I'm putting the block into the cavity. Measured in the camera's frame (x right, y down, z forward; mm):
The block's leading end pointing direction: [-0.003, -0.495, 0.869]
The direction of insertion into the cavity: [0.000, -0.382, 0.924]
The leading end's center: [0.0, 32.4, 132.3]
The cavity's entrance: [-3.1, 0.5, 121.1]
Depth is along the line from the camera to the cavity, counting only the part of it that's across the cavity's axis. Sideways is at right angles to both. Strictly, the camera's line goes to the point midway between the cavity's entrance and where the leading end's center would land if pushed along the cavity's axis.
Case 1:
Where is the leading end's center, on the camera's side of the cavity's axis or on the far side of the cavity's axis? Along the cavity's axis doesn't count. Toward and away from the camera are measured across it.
far side
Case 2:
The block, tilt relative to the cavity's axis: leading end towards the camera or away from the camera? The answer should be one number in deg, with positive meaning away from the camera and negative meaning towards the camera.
-7
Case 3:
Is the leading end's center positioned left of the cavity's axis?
no
